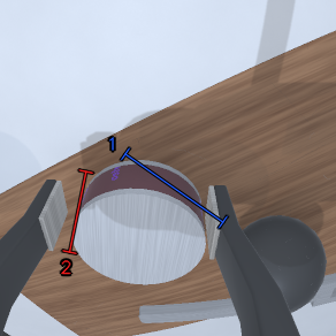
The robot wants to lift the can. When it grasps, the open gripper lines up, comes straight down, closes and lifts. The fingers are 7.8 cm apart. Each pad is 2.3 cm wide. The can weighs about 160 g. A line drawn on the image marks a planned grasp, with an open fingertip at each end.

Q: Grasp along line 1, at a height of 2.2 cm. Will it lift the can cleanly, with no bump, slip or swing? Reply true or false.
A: false
